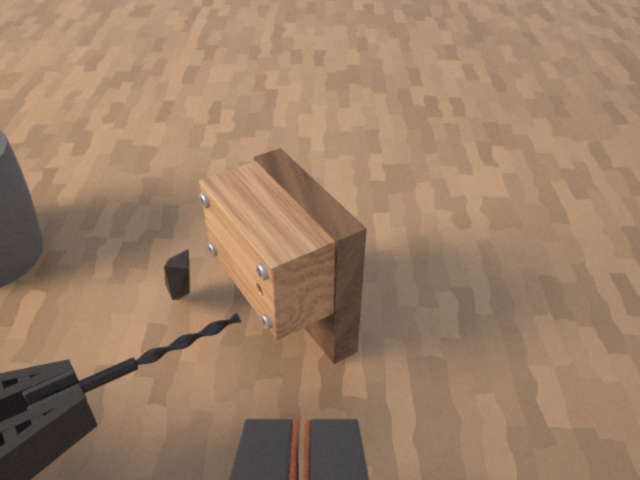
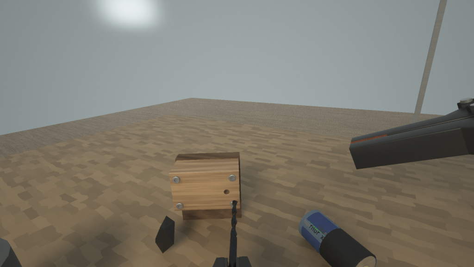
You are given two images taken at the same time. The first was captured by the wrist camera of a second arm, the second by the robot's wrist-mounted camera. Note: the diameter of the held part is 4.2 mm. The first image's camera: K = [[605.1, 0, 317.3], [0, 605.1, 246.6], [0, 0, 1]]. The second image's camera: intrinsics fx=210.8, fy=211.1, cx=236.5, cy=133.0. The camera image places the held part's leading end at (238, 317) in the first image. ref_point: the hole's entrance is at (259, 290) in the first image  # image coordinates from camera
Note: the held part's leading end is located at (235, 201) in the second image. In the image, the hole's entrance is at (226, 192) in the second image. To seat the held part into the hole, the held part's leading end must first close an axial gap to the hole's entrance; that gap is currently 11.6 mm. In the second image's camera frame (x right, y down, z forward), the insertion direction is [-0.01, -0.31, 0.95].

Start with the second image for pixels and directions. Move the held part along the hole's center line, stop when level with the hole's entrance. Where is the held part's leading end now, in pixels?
(235, 192)
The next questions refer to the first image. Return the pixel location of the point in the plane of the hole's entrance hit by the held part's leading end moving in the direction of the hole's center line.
(269, 303)
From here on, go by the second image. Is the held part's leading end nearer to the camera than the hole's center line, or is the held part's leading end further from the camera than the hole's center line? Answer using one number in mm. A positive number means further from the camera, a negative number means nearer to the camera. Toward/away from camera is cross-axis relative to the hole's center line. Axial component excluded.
+0.2
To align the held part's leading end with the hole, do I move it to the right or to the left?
left
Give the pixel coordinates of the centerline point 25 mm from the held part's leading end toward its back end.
(234, 225)
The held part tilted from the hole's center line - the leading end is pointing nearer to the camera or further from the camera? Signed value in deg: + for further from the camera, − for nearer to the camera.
-2
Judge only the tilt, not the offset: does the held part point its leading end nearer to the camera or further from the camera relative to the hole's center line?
nearer
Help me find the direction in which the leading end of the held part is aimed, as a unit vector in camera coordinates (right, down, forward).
[0.02, -0.33, 0.94]
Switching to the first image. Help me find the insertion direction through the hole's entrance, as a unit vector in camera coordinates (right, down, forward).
[0.84, -0.36, 0.40]
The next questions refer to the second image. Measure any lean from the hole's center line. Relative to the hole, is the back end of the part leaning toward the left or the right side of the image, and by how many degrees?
Toward the left side, 2 degrees
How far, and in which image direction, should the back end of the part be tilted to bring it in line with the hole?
2° to the right
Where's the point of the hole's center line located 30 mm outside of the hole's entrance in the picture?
(225, 217)
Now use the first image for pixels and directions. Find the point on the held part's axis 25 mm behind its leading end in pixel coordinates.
(167, 349)
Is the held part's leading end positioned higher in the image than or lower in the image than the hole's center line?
lower
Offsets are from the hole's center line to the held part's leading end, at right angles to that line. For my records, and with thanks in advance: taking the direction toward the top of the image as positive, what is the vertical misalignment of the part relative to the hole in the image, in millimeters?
-5.6 mm
